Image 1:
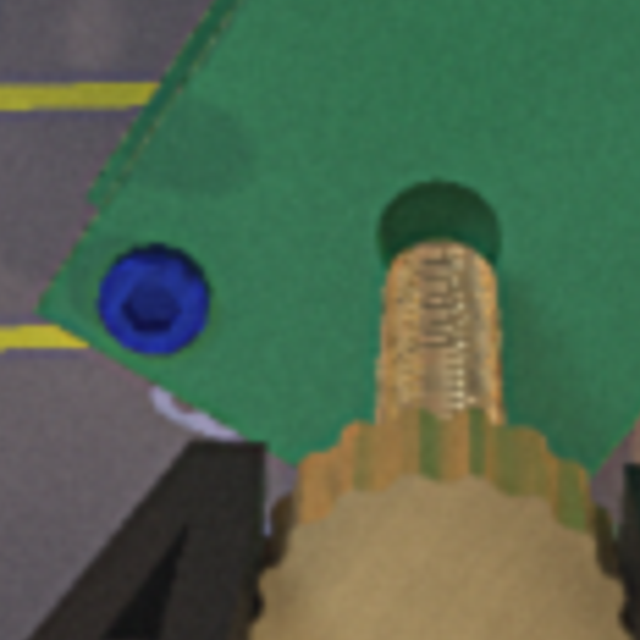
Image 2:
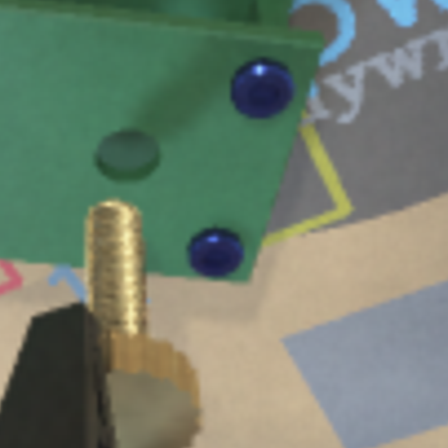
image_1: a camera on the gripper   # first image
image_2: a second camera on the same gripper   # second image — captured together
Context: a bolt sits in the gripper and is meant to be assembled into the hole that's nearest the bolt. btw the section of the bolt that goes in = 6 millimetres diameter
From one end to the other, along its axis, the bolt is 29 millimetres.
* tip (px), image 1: (440, 288)
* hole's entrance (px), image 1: (438, 238)
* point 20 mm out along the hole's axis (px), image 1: (438, 419)
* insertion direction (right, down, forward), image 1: [0.04, -0.26, 0.96]
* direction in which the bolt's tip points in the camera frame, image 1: [0.04, -0.26, 0.96]
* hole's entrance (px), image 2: (127, 156)
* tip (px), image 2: (113, 220)
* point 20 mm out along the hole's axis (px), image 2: (134, 276)
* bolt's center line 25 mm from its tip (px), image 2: (120, 393)
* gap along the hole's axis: 10 mm
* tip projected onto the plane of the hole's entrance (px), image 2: (111, 162)
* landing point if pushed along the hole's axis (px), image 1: (440, 208)

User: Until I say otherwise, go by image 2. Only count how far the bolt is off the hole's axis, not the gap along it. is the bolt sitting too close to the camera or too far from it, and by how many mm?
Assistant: too far from the camera, 1 mm

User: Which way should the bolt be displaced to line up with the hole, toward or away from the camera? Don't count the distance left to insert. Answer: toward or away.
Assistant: toward

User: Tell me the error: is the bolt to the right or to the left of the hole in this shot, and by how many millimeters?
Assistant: To the left, 2 millimeters

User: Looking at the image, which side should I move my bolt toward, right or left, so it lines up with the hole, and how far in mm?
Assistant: Right, 2 mm

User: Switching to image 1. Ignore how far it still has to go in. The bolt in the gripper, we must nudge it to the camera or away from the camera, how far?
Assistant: Away from the camera, 2 mm.

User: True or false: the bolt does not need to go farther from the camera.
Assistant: False
